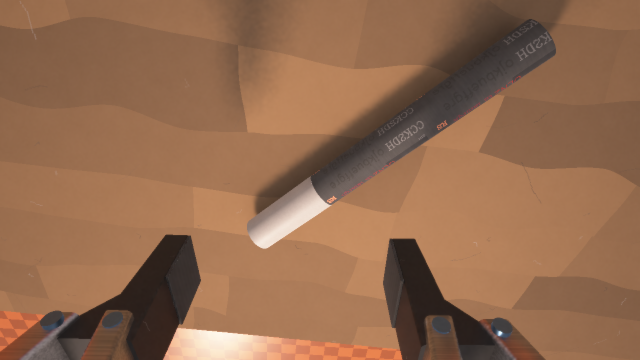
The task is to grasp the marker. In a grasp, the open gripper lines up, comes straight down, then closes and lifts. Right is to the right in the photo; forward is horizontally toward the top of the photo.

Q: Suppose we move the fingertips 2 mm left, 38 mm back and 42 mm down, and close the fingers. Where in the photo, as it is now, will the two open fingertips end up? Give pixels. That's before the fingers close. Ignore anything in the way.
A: (232, 256) and (362, 258)

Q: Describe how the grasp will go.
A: The fingers miss it, and close on air.

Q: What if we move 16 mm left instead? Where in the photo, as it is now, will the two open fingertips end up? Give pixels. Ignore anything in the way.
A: (151, 258) and (340, 261)

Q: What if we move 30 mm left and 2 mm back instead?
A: (114, 261) and (302, 264)

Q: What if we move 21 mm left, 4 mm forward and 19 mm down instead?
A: (159, 217) and (328, 220)

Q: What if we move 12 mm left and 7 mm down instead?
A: (169, 246) and (350, 249)

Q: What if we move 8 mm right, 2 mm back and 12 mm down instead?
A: (227, 240) and (401, 243)

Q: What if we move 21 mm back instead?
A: (206, 298) and (380, 301)
